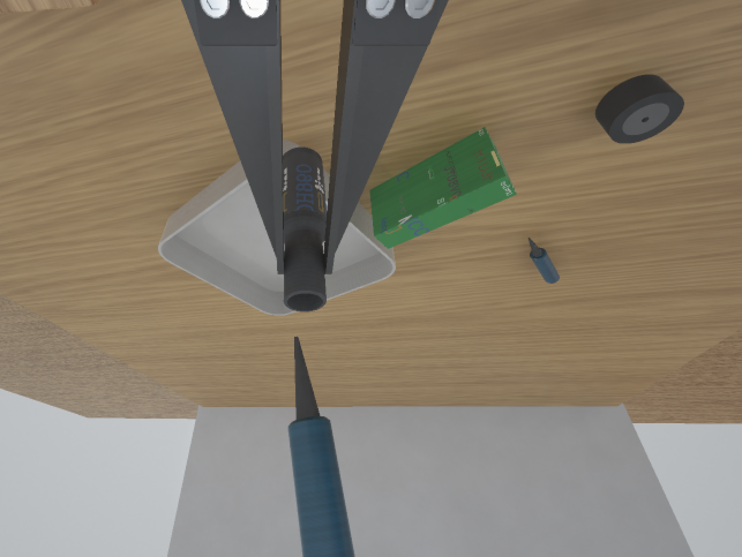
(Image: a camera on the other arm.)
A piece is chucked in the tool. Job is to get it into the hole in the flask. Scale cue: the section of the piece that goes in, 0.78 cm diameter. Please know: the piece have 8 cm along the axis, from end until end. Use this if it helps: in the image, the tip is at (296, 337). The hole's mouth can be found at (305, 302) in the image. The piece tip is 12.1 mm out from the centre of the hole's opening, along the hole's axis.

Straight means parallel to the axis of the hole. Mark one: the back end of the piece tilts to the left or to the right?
right
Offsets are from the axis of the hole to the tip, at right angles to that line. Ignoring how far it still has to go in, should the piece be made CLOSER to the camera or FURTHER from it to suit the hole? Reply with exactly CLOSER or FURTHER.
CLOSER
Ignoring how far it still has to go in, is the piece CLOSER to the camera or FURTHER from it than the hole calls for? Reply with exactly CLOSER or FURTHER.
FURTHER
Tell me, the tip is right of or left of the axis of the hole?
left
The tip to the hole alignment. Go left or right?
right
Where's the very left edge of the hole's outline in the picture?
(287, 302)
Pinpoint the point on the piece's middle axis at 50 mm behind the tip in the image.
(321, 509)
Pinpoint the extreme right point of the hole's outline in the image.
(323, 302)
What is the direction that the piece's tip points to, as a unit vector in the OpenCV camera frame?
[-0.13, -0.80, 0.58]
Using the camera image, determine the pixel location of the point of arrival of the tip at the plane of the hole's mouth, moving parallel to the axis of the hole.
(295, 306)
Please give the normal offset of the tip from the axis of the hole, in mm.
4.8 mm
